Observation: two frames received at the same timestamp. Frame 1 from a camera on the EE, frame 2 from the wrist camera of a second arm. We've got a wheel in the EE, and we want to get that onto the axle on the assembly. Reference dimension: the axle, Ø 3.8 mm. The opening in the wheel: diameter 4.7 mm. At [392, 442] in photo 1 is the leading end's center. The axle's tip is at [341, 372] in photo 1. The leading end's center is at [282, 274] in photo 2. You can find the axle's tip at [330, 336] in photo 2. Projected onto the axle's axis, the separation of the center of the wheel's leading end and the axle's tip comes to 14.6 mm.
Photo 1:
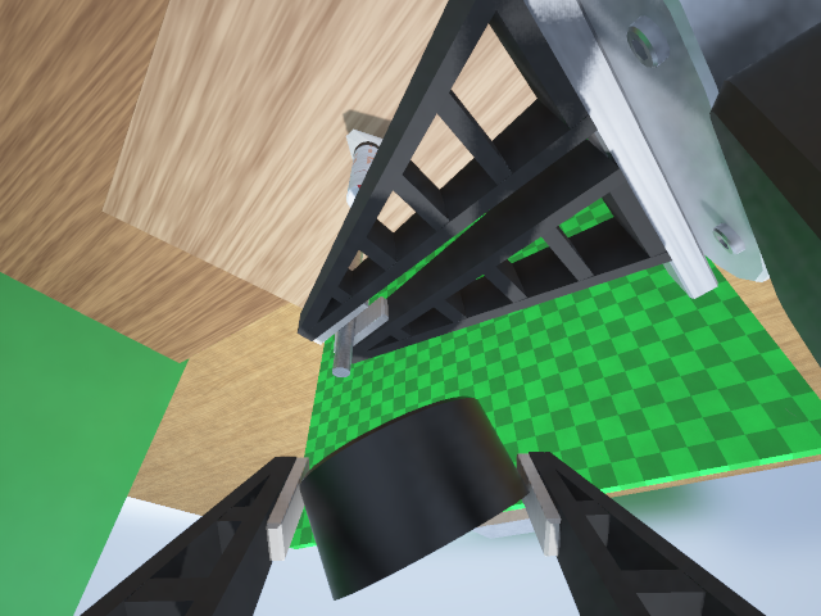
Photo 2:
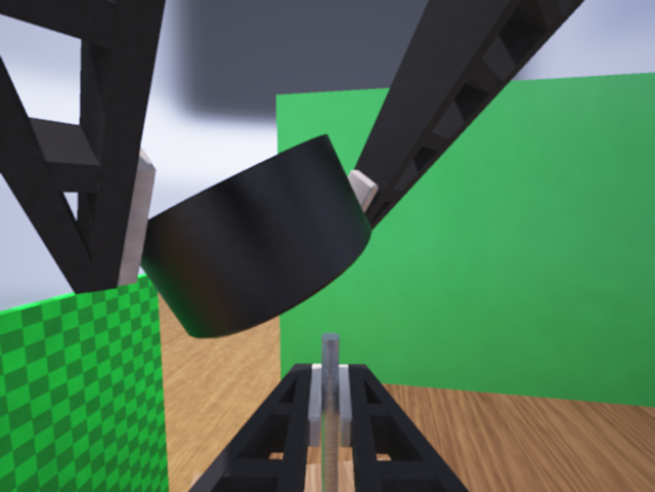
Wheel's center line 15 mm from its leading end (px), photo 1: [427, 524]
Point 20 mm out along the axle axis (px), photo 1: [329, 468]
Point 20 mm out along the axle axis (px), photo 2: [331, 240]
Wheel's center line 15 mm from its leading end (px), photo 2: [239, 200]
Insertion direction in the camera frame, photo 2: [0.00, 0.99, 0.12]
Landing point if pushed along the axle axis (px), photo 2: [283, 350]
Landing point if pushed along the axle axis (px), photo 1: [393, 376]
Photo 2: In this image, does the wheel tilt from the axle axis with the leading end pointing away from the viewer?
Yes
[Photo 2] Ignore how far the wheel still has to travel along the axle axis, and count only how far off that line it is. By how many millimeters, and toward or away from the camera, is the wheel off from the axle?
6.2 mm toward the camera.
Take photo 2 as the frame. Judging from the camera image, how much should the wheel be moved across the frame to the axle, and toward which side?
9.4 mm toward the right
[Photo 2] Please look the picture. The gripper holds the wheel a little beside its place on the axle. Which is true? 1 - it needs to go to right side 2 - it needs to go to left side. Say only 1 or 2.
1
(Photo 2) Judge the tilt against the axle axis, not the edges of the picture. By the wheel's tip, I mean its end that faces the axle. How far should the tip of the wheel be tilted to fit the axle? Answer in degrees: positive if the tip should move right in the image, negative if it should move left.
-27°
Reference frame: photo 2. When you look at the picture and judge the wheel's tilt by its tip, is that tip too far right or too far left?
The tip is too far right.
